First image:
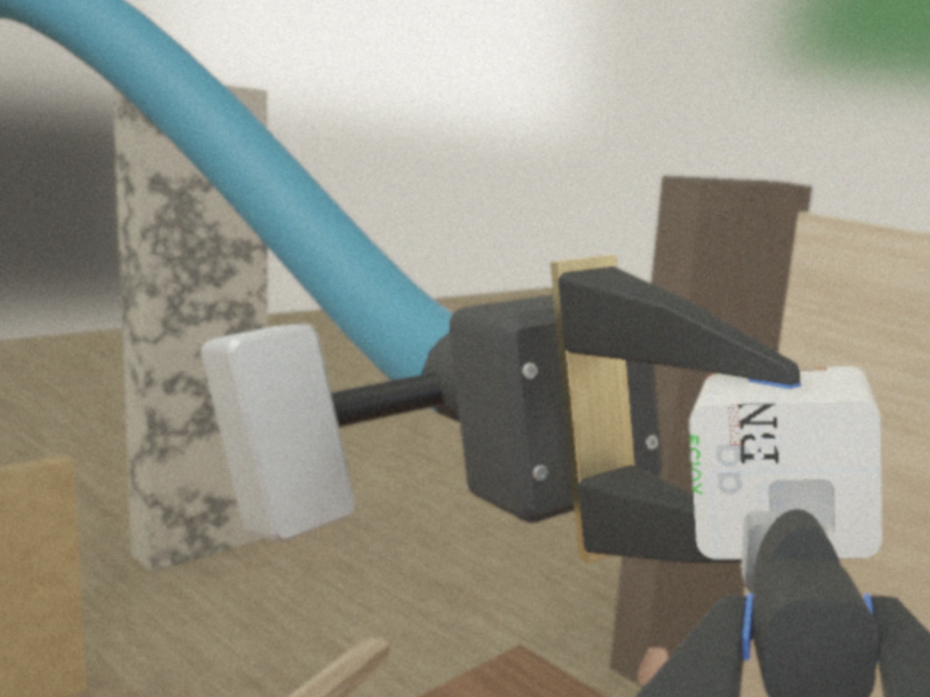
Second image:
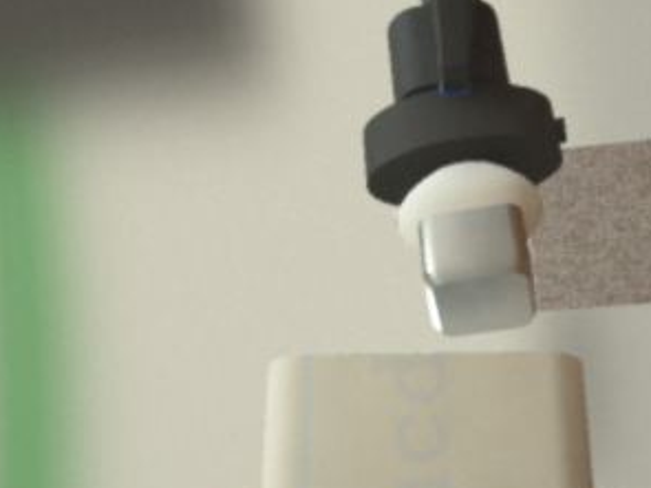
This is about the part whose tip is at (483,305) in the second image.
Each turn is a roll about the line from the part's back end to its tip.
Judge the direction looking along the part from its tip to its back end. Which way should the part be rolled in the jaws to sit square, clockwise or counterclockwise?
clockwise
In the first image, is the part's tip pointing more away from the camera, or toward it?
away
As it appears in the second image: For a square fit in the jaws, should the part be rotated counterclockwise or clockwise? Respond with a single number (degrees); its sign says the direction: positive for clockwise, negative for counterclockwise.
5
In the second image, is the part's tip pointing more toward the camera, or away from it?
toward
